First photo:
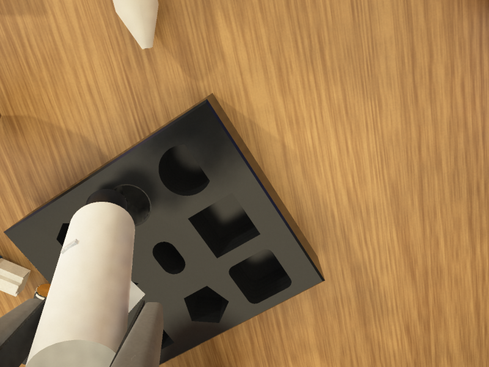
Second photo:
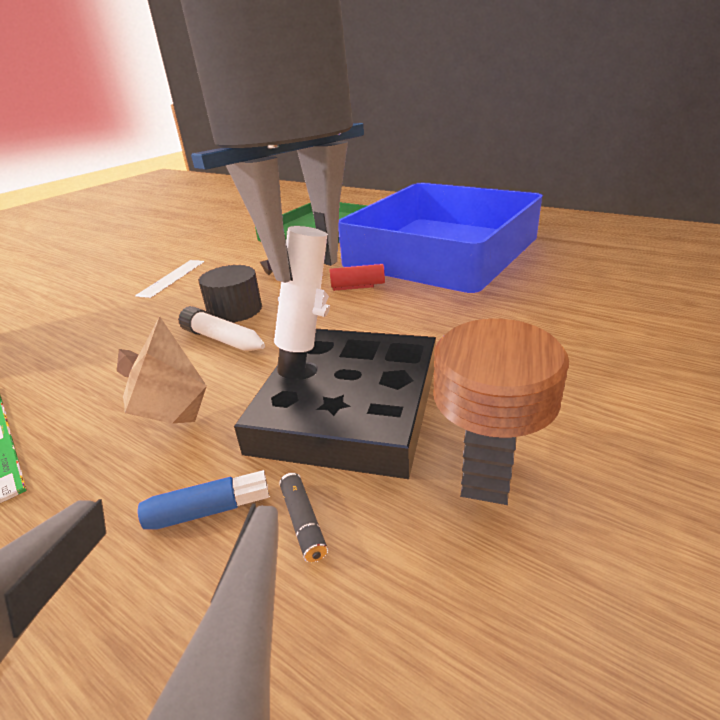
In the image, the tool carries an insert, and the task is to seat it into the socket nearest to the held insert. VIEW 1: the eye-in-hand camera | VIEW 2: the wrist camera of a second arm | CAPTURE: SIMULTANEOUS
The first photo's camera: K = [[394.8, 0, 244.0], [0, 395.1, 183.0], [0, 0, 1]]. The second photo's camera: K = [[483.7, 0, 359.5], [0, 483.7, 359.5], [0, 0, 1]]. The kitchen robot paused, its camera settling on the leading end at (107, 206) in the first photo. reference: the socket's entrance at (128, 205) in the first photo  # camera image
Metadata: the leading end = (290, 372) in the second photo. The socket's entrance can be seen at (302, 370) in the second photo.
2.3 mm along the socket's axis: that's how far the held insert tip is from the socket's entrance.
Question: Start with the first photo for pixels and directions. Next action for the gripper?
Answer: Tilt the insert's back end 14.4° left and 4.5° toward the top of the picture, pivoting on its leading end. Move the insert 8 mm right and 1 mm toward the bottom of the picture. Then slide it straight in.
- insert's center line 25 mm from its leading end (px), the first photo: (101, 238)
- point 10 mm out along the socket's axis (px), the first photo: (120, 215)
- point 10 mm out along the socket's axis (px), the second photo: (300, 356)
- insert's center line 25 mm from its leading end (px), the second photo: (295, 333)
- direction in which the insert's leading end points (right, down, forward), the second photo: [-0.17, 0.88, 0.44]
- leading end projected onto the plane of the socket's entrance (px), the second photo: (291, 375)
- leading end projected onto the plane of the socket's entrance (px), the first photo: (109, 204)

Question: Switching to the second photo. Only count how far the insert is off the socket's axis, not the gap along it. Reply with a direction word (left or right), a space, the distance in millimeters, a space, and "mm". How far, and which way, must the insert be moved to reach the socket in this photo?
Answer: right 7 mm
